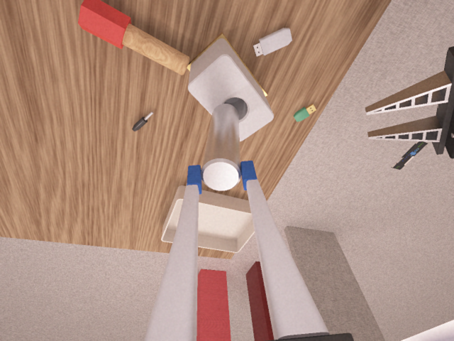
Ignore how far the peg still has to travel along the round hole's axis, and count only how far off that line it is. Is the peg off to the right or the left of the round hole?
It's off to the left.

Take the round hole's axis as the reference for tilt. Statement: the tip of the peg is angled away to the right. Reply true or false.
true

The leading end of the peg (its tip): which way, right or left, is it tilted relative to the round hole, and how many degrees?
Right, 5°

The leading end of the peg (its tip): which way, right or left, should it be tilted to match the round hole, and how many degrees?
Left, 5°

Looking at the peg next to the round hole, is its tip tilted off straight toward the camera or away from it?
Its tip is tilted off away from the camera.

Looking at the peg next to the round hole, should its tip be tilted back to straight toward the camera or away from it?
Its tip should be tilted back toward the camera.
